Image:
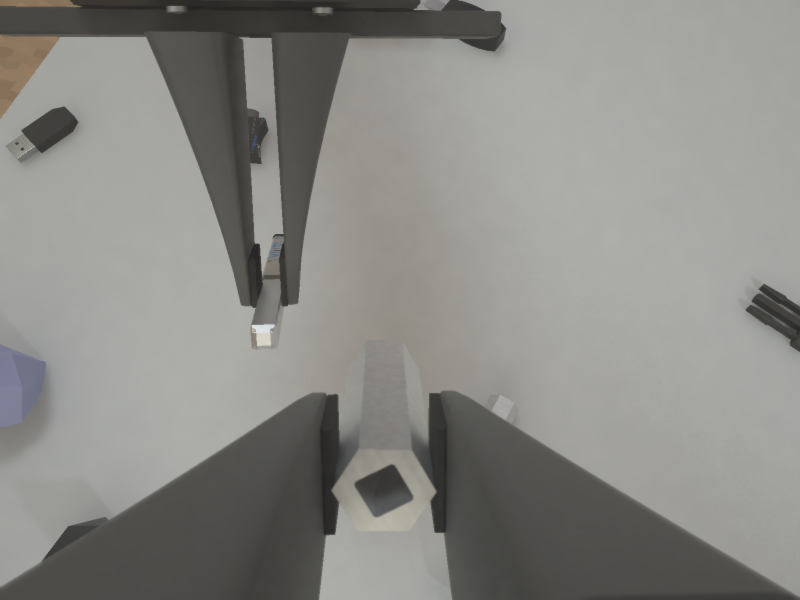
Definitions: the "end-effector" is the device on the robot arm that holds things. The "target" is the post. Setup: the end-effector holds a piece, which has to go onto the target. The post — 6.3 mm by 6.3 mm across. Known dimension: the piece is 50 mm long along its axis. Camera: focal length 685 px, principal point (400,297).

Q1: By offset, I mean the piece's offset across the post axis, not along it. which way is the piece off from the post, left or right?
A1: right
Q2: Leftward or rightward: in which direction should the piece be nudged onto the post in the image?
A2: Leftward
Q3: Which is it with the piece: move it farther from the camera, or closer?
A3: Move it farther from the camera, 1.3 mm.
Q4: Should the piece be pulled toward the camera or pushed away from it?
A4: pushed
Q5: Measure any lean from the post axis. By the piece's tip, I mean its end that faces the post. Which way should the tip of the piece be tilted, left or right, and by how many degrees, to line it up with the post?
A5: Left, 5 degrees
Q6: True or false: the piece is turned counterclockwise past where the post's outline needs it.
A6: True
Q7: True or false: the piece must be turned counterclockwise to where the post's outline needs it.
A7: False
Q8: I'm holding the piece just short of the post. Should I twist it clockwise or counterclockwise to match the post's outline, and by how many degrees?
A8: Clockwise, 28 degrees.
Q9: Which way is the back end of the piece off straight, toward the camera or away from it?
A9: Toward the camera, by 2°.
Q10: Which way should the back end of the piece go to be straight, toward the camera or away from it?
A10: Away from the camera, by 2°.
